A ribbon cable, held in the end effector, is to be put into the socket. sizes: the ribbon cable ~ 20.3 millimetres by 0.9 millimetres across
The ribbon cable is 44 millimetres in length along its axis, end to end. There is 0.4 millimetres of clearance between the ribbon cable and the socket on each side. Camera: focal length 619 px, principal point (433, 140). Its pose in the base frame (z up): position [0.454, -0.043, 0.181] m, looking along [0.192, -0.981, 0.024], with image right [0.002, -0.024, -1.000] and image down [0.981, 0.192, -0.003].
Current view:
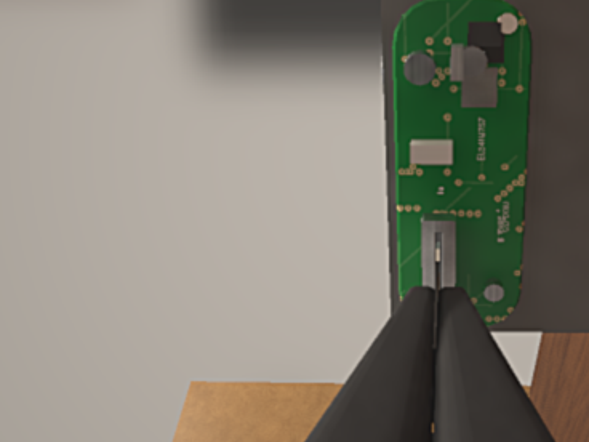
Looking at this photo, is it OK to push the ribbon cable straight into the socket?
Yes. It's lined up and straight, so slide it straight in.

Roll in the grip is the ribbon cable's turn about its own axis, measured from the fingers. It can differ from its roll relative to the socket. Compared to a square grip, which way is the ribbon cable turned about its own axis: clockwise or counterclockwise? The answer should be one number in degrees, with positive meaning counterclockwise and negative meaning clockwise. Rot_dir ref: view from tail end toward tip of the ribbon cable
0

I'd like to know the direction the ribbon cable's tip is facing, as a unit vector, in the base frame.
[-0.13, -0.99, 0.00]

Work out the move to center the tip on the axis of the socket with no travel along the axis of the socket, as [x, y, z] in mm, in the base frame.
[0.0, 0.0, 0.0]
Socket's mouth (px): (438, 268)
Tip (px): (438, 275)
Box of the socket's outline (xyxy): [435, 233, 441, 301]
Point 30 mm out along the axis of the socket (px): (436, 336)
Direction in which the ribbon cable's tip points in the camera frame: [0.02, -0.32, 0.95]
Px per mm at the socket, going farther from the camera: 3.2
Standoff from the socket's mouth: 3.9 mm
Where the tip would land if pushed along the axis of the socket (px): (438, 268)
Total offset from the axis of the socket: 0.0 mm
